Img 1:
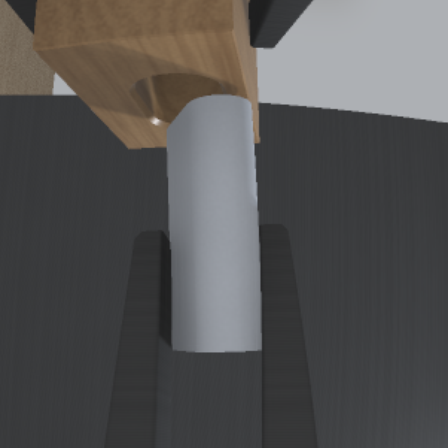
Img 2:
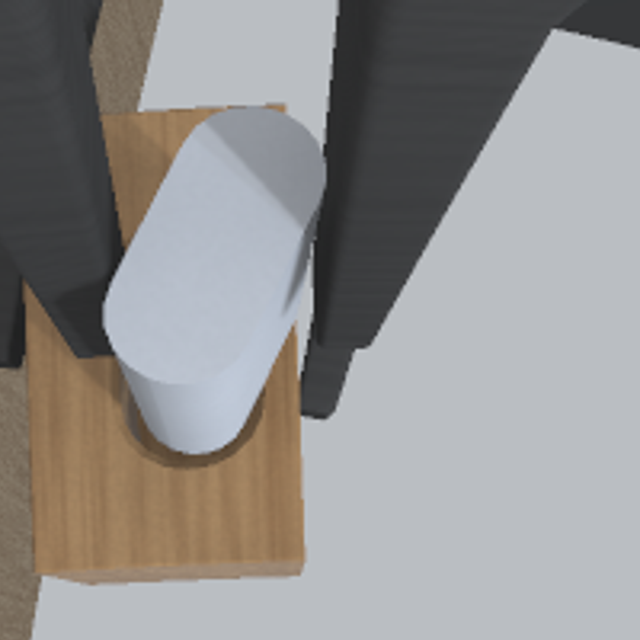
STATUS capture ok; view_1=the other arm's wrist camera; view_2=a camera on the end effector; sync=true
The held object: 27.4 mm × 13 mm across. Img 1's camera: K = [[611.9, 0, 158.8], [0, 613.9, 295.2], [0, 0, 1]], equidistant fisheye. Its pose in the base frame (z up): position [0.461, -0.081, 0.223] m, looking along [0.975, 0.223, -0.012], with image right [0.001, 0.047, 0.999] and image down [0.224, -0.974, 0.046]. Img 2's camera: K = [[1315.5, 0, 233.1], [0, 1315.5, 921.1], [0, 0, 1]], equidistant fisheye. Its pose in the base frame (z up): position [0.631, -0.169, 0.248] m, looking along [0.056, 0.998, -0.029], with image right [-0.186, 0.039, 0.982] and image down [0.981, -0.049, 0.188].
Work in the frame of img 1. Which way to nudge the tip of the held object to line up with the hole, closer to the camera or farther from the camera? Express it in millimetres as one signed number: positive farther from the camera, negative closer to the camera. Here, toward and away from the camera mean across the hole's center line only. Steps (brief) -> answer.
Img 1: tip at (206, 118), hole at (184, 105)
Img 2: tip at (220, 349), hole at (185, 339)
Let g be the gap along the axis, d the offset away from img 1's camera, and s the offset to the right in img 1
s ≈ 4.6 mm
In img 1 it looks 2.8 mm out along the axis: 0.93 g + 0.36 d - 0.01 s = 2.8
In img 2 it looks -2.6 mm out along the axis: 0.23 g - 0.88 d - 0.42 s = -2.6
Solving: g = 2.5 mm, d = 1.4 mm
So: -1.4
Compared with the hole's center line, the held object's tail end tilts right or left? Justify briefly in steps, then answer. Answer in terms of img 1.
Tip at (206, 118)
30 mm back along its center line: (212, 262)
If it were straight, that would be at (207, 262)
The difference has a component of 5.7 px right
At about 5.04 px/mm, that's 5.7 / 5.04 = 1.1 mm
Its tail end leans asin(1.1 / 30) = 2° that way, so its tip points left
So: right
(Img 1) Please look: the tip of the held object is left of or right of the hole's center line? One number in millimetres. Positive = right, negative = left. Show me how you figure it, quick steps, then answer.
Tip at (206, 118), hole at (184, 105)
Gap along the axis ≈ 2.5 mm
Pushed straight in, it lands at (206, 107)
Its miss has a component of 22.3 px right
Scale that way ≈ 4.84 px/mm
Offset = 22.3 / 4.84 = 4.6 mm
So: 4.6
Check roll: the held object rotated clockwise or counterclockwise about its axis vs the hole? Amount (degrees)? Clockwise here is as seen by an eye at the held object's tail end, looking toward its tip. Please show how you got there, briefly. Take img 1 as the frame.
Across its tip, its midline runs from (176, 116) to (236, 121)
Matched to the hole, that would run from (176, 121) to (238, 116)
So it's rolled about 27° clockwise
So: 27 deg clockwise
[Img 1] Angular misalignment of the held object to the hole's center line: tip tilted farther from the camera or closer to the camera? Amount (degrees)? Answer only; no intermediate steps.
0 deg
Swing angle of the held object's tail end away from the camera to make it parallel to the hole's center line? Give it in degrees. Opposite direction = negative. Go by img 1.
0
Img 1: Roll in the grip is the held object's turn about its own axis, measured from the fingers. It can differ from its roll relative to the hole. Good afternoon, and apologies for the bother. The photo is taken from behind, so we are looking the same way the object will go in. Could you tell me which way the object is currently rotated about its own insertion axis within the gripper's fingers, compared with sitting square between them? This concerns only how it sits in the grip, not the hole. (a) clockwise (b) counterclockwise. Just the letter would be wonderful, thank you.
a
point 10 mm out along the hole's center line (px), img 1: (184, 151)
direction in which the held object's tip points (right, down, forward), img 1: [-0.02, -1.00, 0.06]
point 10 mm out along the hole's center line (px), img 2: (179, 320)
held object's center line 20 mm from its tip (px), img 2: (219, 312)
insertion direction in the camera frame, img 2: [0.04, -0.22, 0.97]
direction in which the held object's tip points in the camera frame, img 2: [0.00, -0.22, 0.97]
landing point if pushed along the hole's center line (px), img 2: (221, 353)
